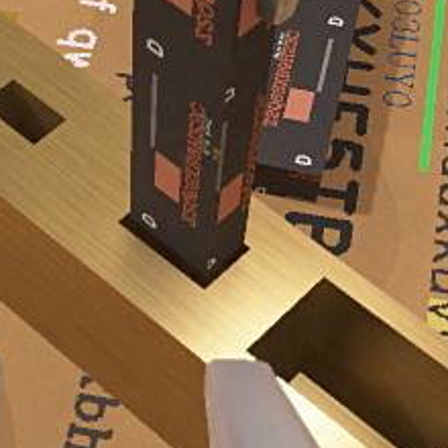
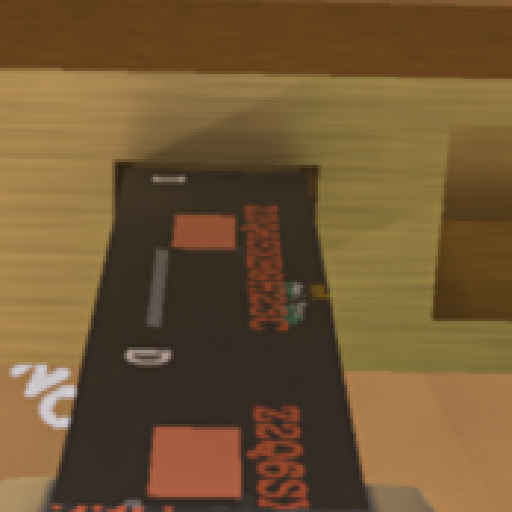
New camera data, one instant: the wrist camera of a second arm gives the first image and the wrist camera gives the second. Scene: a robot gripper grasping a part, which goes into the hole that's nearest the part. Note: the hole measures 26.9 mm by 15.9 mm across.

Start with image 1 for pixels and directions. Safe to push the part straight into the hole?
Yes. It's lined up and straight, so slide it straight in.
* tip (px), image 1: [186, 229]
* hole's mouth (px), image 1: [183, 235]
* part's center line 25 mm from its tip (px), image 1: [192, 159]
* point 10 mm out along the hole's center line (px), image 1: [185, 208]
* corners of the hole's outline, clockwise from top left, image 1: [117, 222], [164, 182], [251, 248], [204, 290]
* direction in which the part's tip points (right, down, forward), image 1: [0.00, 0.52, 0.86]
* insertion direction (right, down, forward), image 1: [0.00, 0.52, 0.86]
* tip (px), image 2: [214, 217]
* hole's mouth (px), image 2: [215, 221]
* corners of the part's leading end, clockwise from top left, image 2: [124, 168], [306, 172], [302, 265], [125, 261]
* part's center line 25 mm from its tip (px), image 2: [213, 287]
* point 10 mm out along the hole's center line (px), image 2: [214, 247]
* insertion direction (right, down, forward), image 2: [0.00, -0.48, 0.87]
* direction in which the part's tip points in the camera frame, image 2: [0.00, -0.48, 0.87]
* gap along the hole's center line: 1 mm
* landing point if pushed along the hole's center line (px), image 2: [214, 215]
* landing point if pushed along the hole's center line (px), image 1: [186, 232]
